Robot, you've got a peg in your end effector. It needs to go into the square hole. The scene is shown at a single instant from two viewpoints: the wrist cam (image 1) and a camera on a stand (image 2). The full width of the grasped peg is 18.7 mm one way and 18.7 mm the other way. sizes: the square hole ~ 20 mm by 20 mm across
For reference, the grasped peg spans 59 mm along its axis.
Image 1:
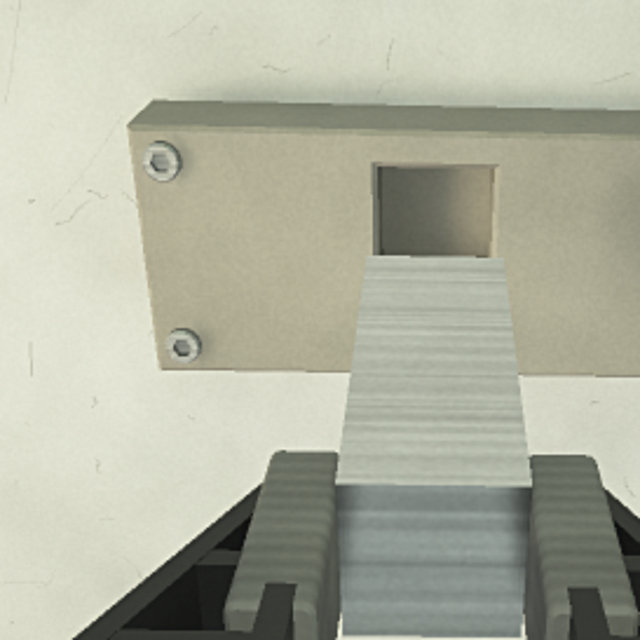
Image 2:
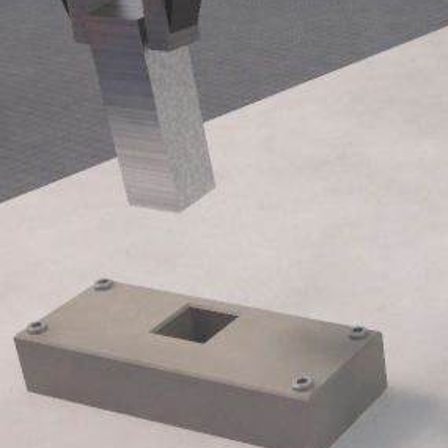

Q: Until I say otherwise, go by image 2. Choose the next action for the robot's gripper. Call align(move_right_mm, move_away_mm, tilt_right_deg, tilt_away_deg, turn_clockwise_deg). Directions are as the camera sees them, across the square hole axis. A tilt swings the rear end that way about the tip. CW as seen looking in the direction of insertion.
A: align(0.1, 0.1, 2, 2, 0)

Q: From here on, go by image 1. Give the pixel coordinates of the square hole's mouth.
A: [435, 228]

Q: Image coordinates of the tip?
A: [434, 320]

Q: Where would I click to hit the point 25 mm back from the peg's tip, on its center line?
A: [433, 404]

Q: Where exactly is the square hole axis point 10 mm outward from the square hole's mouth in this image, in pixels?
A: [435, 245]

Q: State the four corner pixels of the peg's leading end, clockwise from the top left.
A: [366, 255], [503, 257], [497, 381], [369, 379]

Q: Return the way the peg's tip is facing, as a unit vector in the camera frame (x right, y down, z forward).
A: [-0.01, -0.60, 0.80]

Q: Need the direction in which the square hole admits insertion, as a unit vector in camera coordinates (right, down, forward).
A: [-0.01, -0.55, 0.83]

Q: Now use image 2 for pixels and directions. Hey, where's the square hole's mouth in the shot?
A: [196, 322]

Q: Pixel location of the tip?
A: [172, 196]

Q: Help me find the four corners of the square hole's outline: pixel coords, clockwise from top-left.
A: [151, 331], [189, 304], [239, 313], [203, 342]

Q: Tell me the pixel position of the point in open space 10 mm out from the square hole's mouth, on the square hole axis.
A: [191, 295]

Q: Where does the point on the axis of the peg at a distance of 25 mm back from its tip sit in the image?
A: [155, 119]

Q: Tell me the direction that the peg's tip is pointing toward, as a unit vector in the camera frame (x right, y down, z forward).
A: [0.06, 0.84, 0.53]

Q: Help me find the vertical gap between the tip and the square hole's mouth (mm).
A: 44 mm

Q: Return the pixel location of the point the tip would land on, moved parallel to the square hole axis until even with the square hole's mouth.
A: [195, 322]

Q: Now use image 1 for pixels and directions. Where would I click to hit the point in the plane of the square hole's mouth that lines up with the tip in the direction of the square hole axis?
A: [435, 229]

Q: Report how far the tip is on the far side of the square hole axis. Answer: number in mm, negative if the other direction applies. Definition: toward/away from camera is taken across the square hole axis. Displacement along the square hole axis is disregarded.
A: 0

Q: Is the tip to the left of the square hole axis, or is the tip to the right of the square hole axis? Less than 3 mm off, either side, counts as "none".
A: none

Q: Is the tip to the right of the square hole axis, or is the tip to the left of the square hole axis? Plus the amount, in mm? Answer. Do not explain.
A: 0 mm
